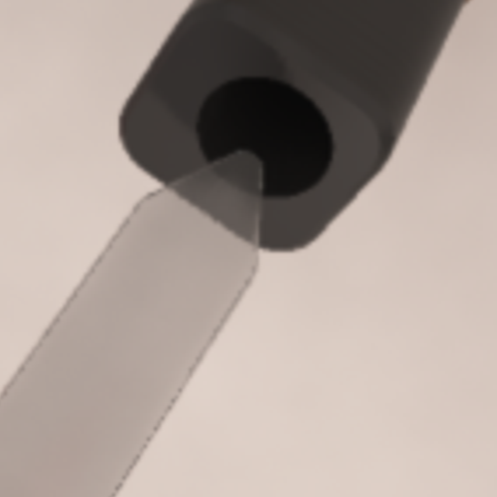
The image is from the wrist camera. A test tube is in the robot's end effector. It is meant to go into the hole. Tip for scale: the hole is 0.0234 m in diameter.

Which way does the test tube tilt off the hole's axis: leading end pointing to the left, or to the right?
Right
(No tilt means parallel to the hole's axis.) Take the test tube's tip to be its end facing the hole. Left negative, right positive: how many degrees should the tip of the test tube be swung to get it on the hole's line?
-3°
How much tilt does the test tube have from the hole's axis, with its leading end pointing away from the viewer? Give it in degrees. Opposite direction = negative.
-8
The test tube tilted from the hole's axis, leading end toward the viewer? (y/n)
Yes
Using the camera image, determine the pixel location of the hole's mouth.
[263, 139]
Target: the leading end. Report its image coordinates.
[247, 164]
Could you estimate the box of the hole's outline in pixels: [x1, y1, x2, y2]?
[197, 76, 333, 198]
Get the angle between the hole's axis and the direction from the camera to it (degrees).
39°
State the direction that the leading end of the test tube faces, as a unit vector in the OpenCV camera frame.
[0.52, -0.74, 0.42]
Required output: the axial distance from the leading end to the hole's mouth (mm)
7.4 mm
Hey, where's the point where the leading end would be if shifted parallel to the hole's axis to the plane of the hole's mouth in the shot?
[262, 138]
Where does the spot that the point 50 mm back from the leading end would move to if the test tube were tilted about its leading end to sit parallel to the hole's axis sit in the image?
[128, 369]
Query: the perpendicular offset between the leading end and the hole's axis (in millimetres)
0.3 mm
